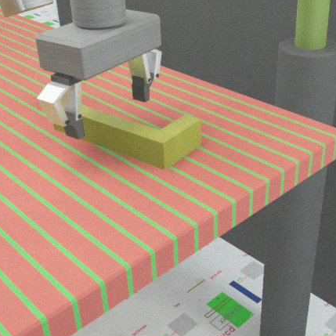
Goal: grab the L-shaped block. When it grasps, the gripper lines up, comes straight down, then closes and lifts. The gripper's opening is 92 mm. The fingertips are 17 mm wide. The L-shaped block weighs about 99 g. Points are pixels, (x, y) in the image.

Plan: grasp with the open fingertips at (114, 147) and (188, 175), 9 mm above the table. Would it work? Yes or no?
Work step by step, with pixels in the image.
Way in: a finger hits the L-shaped block at (118, 126).
Answer: No
